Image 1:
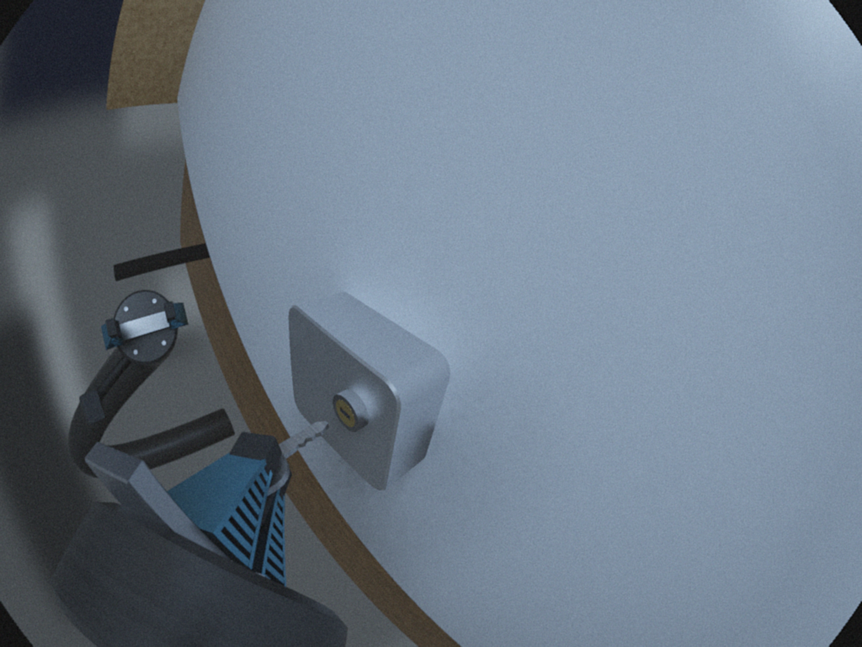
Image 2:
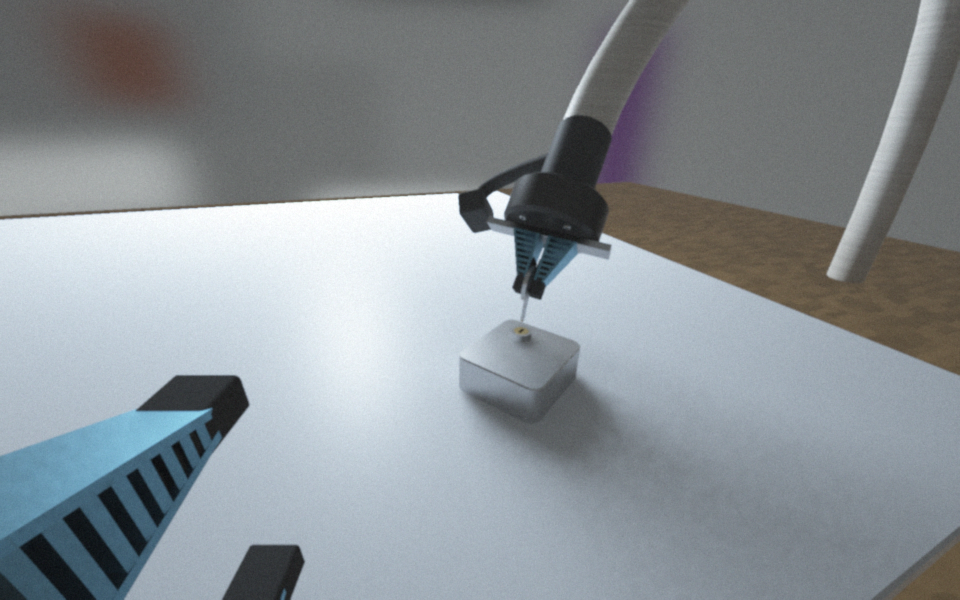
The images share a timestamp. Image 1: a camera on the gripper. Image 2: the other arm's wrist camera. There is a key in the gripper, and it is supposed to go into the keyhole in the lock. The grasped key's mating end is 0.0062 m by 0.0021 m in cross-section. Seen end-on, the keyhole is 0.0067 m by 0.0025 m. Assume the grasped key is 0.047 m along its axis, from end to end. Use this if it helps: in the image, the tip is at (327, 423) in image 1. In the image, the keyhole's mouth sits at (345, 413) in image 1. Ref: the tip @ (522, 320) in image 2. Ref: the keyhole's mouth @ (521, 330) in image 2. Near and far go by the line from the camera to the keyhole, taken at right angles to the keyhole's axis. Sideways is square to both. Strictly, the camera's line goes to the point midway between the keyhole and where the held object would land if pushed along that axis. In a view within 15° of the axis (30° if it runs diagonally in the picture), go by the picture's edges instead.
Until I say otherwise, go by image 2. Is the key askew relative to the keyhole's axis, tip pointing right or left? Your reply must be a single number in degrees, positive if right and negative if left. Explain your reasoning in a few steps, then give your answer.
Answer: Tip at (522, 320)
30 mm back along its center line: (528, 288)
If it were straight, that would be at (525, 287)
The difference has a component of 3.5 px right
At about 1.31 px/mm, that's 3.5 / 1.31 = 2.7 mm
Its rear end leans asin(2.7 / 30) = 5° that way, so its tip points left
Answer: -5
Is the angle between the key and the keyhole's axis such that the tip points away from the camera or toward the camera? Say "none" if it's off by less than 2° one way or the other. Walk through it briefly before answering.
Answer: Tip at (522, 320)
30 mm back along its center line: (528, 288)
If it were straight, that would be at (525, 287)
The difference has a component of 0.9 px toward the camera
At about 0.52 px/mm, that's 0.9 / 0.52 = 1.7 mm
Its rear end leans asin(1.7 / 30) = 3° that way, so its tip points away from the camera
Answer: Away
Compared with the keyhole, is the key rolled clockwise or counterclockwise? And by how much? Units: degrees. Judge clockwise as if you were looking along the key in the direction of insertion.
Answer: Counterclockwise, 10°
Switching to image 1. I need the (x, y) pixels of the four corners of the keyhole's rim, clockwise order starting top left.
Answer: (340, 406), (350, 416), (350, 420), (340, 410)
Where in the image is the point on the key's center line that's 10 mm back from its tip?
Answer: (306, 436)
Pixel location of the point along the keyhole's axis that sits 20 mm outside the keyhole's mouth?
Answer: (304, 435)
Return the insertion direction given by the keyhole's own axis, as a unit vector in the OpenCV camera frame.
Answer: [0.62, -0.27, 0.73]
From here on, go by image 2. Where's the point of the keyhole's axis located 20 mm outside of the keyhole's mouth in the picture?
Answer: (523, 309)
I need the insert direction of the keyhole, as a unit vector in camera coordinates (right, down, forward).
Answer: [-0.02, 0.90, 0.44]
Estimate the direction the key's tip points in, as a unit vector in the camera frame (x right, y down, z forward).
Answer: [-0.10, 0.86, 0.50]
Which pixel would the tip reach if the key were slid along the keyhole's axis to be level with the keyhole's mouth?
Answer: (521, 330)
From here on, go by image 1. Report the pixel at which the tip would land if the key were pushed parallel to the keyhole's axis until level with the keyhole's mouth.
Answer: (345, 414)
